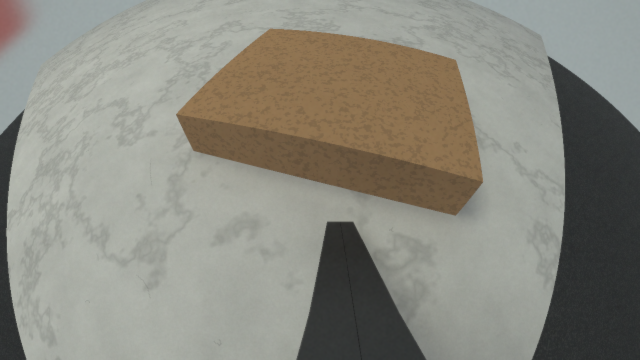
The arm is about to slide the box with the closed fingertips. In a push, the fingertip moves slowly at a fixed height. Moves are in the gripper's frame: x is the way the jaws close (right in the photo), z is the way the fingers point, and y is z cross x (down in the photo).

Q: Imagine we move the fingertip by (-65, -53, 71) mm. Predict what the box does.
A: It slides, and turns clockwise by about 20° (seen from above).

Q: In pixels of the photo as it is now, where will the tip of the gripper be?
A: (245, 114)

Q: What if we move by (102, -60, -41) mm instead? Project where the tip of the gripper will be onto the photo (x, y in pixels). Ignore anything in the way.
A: (578, 133)
